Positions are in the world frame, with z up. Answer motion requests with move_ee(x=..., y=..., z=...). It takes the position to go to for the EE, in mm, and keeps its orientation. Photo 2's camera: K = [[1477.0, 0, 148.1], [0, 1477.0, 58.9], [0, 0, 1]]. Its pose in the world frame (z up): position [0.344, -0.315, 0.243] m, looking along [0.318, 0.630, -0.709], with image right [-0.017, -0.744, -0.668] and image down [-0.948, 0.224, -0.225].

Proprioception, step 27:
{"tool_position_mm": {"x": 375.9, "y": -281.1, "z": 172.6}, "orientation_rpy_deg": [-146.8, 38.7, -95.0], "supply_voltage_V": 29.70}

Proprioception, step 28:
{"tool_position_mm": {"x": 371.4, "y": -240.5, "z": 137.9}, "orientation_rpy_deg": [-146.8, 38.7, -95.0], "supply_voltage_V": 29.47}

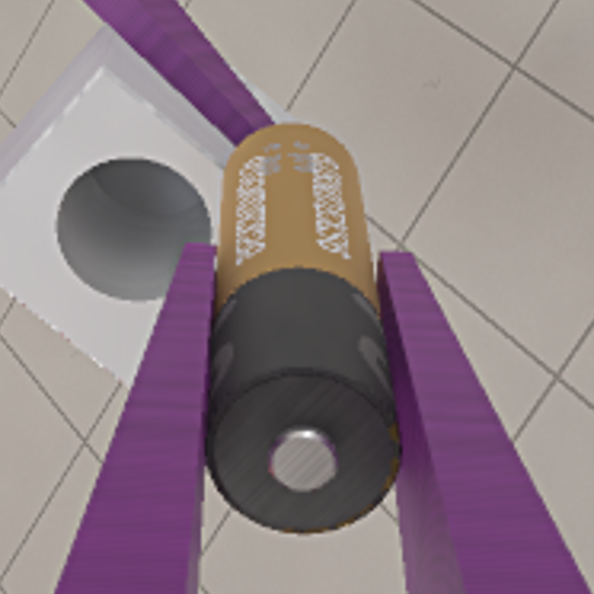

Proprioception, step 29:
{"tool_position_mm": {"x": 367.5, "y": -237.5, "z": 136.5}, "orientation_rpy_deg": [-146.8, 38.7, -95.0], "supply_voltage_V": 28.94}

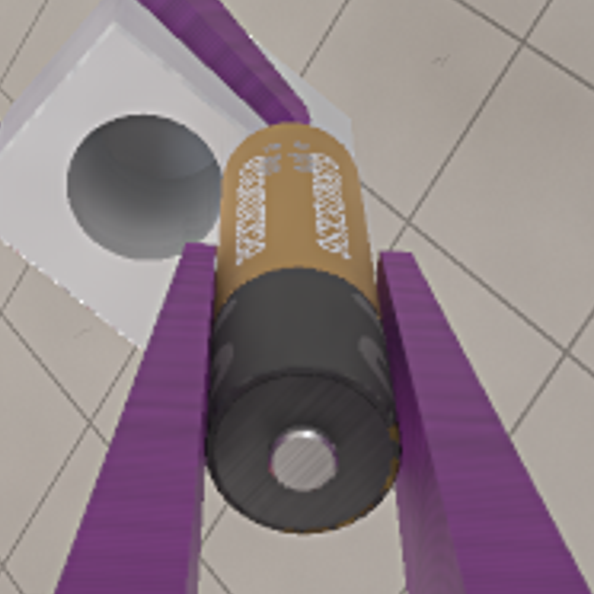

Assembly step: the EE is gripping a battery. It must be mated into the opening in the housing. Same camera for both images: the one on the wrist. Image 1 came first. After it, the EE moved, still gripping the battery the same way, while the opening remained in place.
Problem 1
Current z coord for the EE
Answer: 136.5
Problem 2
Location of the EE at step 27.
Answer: {"x": 375.9, "y": -281.1, "z": 172.6}
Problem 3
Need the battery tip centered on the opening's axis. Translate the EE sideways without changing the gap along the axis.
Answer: move_ee(x=367.7, y=-224.8, z=145.3)
